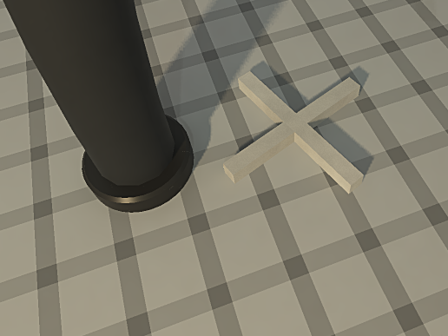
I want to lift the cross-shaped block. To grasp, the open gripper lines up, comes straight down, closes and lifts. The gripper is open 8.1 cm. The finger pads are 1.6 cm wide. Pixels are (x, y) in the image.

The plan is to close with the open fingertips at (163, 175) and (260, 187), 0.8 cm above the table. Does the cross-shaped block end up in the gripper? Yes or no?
No
